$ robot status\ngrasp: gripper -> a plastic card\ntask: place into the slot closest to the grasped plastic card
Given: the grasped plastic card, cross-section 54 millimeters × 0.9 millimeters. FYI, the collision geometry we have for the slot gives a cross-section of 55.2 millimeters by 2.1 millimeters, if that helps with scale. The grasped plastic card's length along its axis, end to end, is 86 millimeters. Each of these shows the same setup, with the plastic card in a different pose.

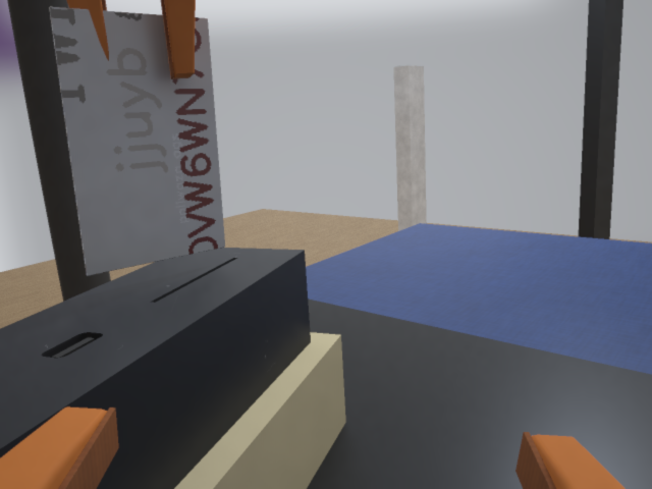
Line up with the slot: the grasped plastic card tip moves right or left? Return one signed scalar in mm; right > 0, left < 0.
13
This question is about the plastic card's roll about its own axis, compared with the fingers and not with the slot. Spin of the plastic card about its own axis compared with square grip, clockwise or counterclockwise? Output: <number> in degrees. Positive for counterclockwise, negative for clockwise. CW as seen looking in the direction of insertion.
24

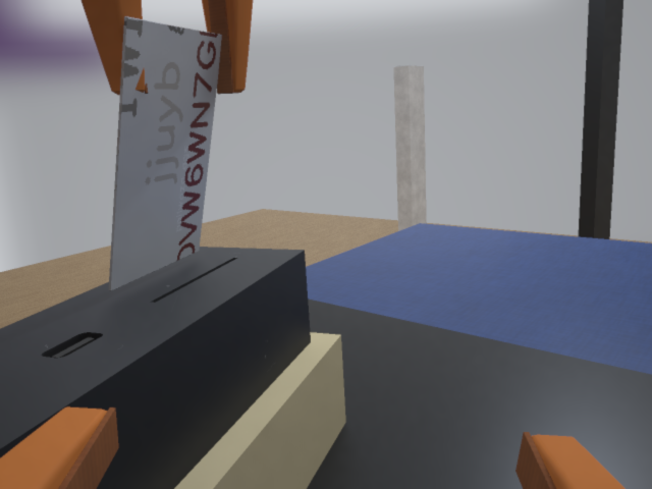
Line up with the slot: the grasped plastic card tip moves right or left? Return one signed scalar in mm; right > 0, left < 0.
14
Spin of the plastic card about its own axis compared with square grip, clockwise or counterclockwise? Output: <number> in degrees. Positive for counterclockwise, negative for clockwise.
9

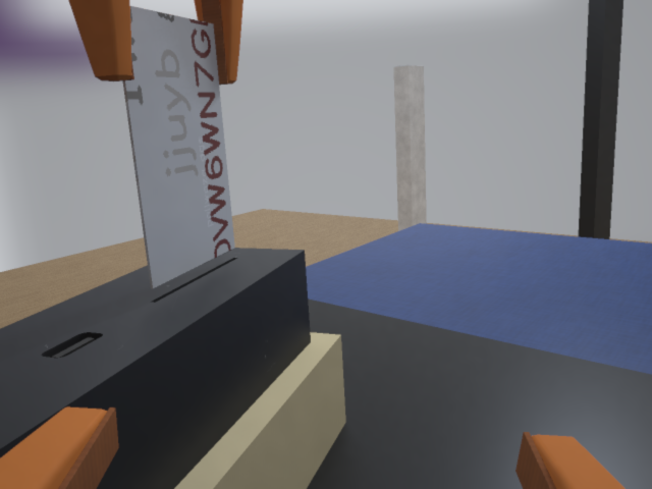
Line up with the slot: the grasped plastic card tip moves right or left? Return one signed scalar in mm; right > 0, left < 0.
0
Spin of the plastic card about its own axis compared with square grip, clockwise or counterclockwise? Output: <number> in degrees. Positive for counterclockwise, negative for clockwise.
0

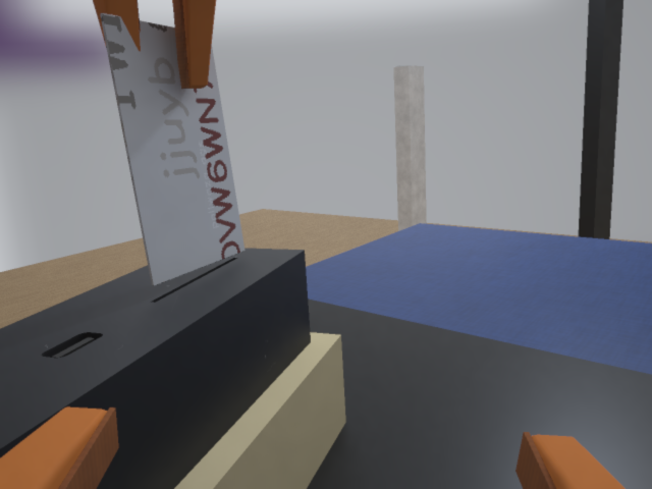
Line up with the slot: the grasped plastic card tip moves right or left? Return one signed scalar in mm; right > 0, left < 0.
-2
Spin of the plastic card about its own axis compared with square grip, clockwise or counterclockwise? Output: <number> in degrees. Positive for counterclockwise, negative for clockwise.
31

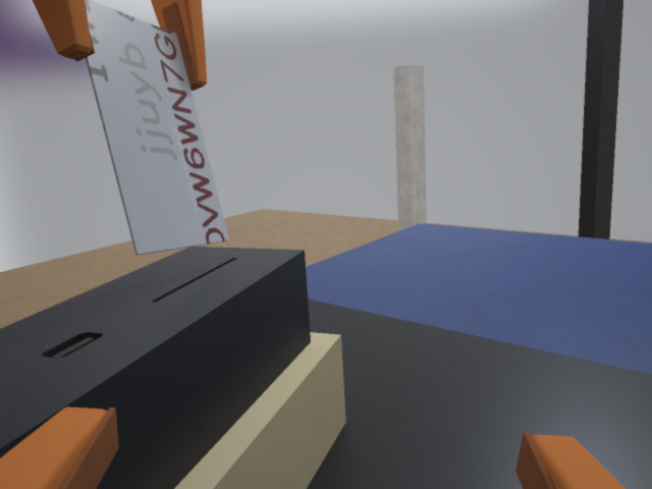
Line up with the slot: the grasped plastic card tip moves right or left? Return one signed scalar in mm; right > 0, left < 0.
3
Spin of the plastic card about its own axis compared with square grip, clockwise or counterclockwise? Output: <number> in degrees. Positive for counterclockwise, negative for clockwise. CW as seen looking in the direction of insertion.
0

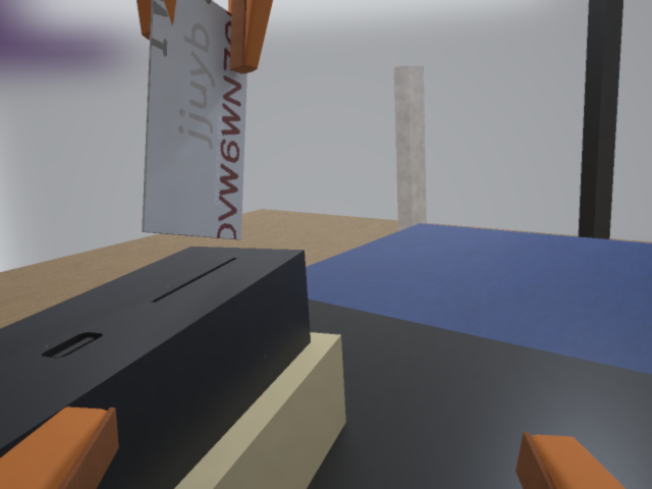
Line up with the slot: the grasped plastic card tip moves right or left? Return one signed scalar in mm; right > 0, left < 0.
-1
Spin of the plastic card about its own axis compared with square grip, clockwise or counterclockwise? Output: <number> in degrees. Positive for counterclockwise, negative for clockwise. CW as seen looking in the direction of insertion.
14
